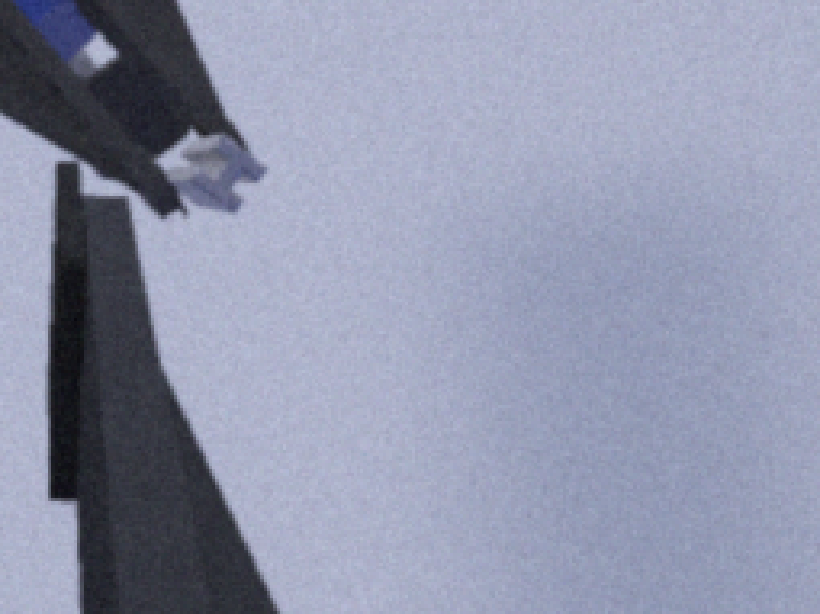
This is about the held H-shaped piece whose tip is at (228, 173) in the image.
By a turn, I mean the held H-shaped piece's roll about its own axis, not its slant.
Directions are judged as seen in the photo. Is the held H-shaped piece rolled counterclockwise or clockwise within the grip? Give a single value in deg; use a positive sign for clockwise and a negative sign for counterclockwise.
-19
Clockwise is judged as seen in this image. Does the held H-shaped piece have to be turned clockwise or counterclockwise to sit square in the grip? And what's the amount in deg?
clockwise, 19 degrees
